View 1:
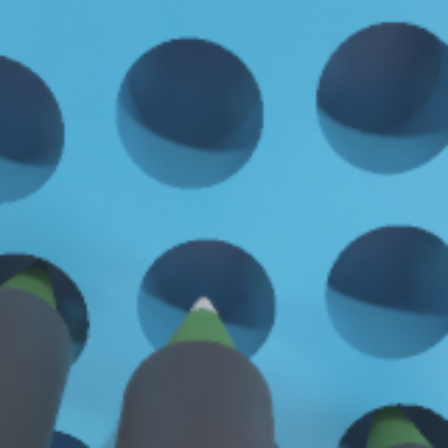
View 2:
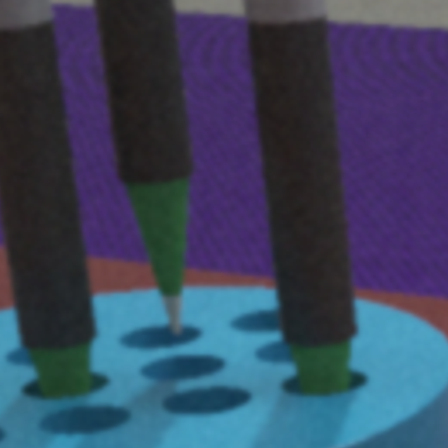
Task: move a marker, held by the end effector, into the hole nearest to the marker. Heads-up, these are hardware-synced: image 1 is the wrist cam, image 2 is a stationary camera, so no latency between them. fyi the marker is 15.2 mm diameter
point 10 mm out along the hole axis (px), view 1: (205, 335)
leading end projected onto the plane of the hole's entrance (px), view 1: (204, 285)
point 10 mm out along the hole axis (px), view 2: (177, 320)
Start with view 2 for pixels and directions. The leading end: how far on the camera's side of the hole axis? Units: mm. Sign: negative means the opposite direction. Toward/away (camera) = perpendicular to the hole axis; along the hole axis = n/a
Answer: -2.7
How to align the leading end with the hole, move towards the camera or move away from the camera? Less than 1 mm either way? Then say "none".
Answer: towards
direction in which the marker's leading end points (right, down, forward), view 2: [0.03, 0.92, 0.39]
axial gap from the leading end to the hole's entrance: 6.7 mm
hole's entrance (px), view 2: (183, 367)
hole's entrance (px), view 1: (206, 307)
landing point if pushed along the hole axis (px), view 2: (180, 363)
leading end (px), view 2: (176, 332)
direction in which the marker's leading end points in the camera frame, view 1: [0.00, -0.48, 0.88]
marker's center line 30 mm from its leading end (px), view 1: (198, 400)
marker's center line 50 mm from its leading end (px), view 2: (145, 88)
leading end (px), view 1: (203, 303)
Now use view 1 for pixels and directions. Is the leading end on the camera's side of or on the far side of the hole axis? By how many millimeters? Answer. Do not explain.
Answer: camera's side, 2.7 mm
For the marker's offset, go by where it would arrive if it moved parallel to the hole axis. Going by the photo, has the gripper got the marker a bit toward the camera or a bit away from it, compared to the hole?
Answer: A bit toward the camera, 2.7 mm.
